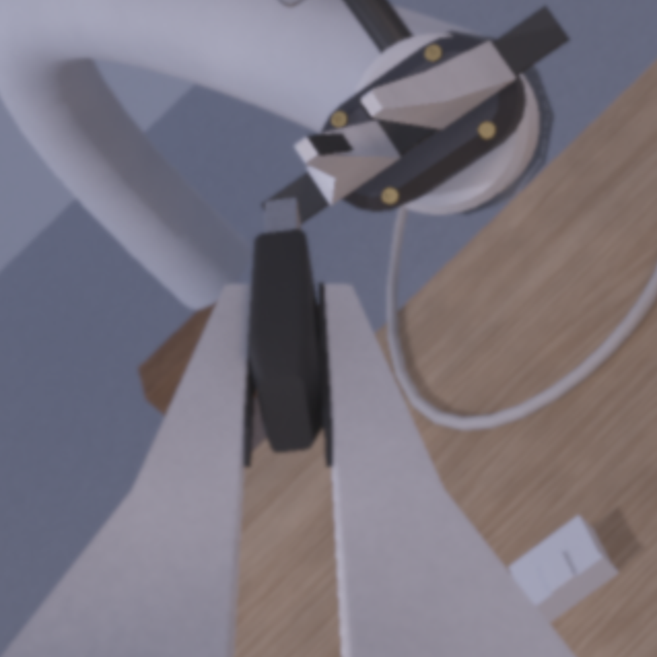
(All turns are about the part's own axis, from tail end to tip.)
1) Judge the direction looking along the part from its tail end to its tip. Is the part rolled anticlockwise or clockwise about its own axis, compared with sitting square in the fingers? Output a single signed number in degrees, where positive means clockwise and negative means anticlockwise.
-8
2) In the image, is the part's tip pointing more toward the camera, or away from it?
away
